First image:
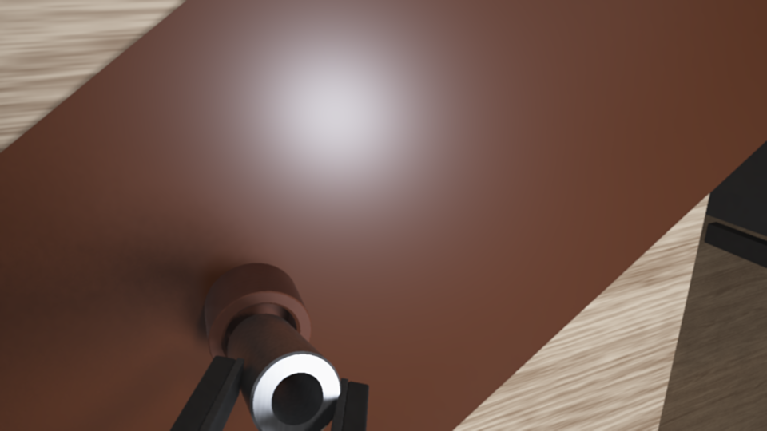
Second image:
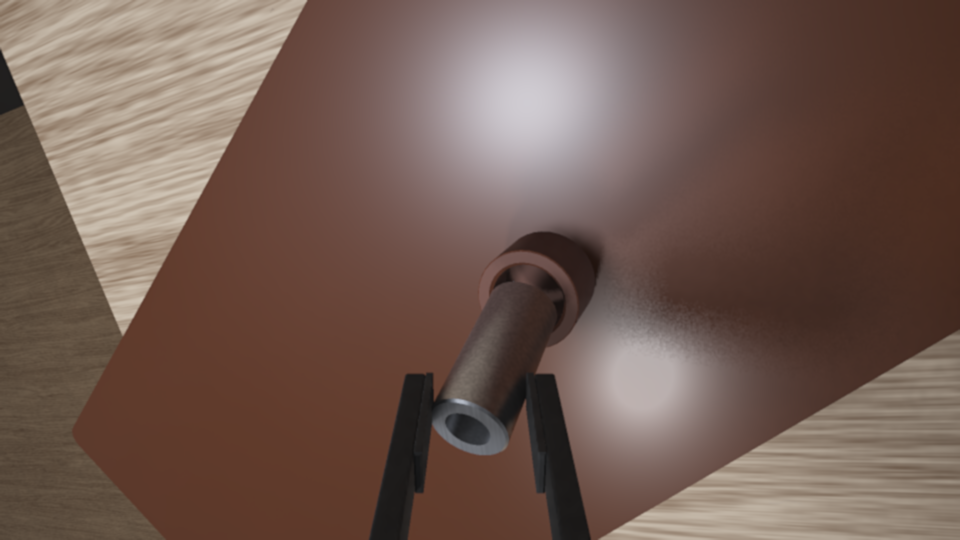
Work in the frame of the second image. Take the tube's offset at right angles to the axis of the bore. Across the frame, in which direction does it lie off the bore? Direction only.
right

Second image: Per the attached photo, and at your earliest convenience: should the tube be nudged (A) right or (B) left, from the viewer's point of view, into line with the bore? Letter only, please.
B

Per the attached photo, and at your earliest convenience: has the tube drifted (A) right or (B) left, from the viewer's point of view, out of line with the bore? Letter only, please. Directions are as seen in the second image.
A

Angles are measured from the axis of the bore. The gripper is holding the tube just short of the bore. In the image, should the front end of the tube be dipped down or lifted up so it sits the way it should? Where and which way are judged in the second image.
down

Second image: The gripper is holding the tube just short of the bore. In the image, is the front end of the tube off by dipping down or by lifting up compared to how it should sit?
up

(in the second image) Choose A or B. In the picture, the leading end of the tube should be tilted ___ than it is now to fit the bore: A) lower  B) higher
A
